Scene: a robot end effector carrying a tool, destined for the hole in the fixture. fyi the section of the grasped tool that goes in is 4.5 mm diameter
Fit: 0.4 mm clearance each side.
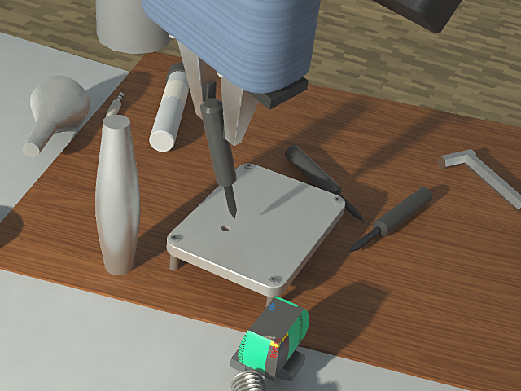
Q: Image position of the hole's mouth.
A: (225, 227)
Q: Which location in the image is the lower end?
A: (234, 218)
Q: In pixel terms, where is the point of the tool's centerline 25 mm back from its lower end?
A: (228, 186)
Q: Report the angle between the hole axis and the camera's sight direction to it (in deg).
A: 51.0°
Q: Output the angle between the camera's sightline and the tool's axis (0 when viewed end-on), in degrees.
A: 42.4°
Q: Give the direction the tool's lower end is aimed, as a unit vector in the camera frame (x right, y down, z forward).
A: [0.11, 0.68, 0.72]
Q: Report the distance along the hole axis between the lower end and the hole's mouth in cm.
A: 0.99 cm
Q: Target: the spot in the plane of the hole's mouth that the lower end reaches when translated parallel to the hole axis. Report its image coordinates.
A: (233, 232)
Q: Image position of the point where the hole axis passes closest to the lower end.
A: (226, 214)
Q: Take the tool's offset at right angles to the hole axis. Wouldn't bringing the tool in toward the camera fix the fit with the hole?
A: No
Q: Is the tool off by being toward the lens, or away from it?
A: Toward the lens, 3.2 mm.
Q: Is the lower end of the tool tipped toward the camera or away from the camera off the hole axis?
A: away
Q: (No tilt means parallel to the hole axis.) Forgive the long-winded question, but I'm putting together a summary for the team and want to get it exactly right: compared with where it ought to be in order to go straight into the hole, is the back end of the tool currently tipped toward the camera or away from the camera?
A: Toward
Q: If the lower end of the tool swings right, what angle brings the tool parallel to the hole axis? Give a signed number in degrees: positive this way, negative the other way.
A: -11.2
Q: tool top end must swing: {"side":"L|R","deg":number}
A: {"side":"R","deg":11.2}
